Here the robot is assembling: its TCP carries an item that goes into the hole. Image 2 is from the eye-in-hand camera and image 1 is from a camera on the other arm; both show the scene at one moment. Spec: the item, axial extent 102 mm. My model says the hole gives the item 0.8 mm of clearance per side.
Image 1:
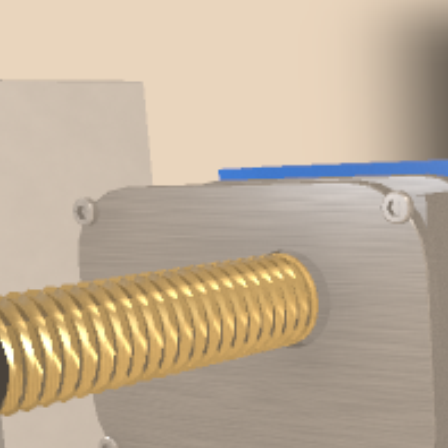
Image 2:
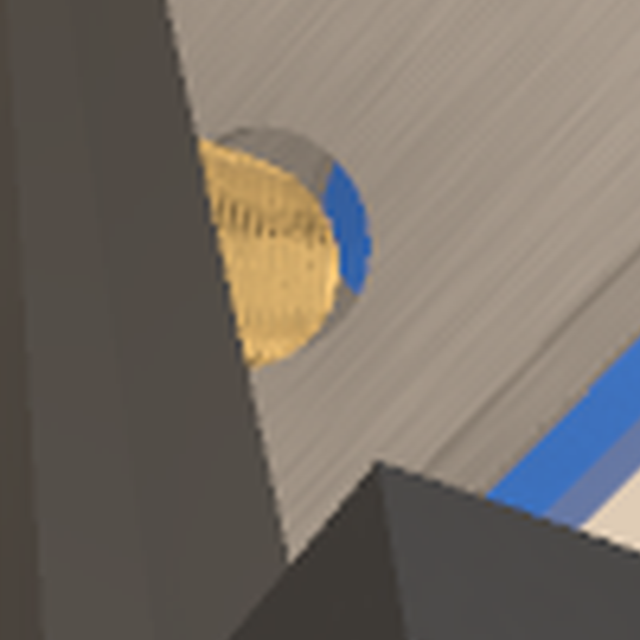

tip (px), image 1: (287,298)
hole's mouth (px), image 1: (288,299)
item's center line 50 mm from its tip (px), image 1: (71,341)
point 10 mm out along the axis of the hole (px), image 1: (260,306)
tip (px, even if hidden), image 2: (239,265)
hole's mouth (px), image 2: (263,240)
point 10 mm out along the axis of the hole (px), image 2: (214,247)
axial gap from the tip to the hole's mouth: 3.2 mm
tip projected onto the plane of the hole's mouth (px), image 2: (254,263)
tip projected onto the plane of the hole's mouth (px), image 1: (296,295)
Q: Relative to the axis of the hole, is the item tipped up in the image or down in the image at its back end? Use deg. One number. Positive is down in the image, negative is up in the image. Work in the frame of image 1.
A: -2.7
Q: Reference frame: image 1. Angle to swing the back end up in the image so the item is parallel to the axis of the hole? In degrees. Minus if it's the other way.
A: -2.7
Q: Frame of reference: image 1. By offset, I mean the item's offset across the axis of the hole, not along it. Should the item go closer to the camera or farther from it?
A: Farther
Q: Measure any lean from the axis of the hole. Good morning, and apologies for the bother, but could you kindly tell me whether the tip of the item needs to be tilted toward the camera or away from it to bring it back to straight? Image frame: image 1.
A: Away
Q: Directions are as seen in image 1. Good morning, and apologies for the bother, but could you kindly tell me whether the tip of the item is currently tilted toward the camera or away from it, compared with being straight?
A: Toward
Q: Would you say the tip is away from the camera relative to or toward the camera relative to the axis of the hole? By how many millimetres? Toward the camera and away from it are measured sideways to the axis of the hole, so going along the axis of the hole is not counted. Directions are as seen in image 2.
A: away, 1.3 mm
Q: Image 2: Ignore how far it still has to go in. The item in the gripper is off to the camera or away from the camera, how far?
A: Away from the camera, 1.3 mm.
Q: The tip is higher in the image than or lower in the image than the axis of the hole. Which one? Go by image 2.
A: lower
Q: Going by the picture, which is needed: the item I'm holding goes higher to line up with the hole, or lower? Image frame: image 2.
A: higher
